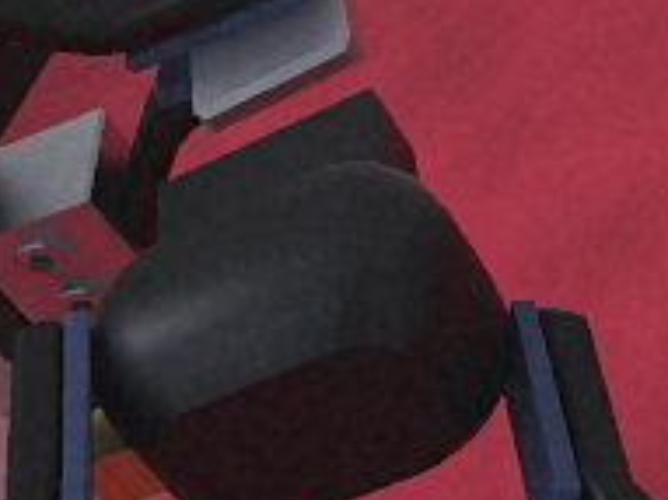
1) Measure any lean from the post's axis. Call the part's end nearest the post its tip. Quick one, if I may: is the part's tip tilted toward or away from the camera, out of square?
Away

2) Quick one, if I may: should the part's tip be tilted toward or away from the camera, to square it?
Toward

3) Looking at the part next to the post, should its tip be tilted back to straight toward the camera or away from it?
Its tip should be tilted back toward the camera.

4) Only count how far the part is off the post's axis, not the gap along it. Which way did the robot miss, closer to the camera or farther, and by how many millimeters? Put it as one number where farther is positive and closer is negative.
+2 mm

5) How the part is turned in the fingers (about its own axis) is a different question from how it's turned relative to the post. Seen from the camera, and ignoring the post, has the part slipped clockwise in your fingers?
No

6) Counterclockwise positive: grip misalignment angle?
+30°

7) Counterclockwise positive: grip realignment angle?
-30°
